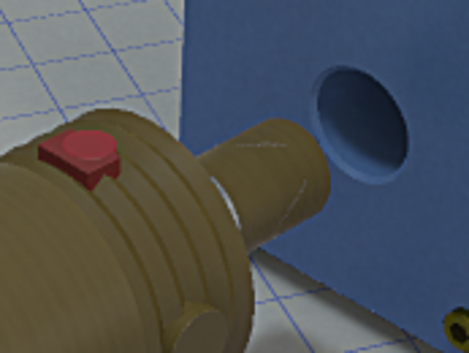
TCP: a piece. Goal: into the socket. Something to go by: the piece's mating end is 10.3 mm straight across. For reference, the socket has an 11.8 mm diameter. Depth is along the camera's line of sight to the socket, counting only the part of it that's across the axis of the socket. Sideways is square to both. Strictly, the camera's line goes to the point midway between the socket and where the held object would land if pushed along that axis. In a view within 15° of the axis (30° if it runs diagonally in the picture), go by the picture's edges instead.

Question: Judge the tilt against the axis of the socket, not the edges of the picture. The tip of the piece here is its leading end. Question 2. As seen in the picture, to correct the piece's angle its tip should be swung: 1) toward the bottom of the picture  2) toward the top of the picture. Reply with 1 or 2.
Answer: 2
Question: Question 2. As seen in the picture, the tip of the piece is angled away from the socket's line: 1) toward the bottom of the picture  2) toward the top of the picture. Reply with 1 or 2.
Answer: 1
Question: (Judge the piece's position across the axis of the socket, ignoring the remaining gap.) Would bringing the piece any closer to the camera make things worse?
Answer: Yes
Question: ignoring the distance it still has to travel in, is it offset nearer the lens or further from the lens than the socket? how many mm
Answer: nearer the lens, 1 mm
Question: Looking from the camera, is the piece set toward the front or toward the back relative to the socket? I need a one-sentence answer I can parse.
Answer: It is set toward the front.
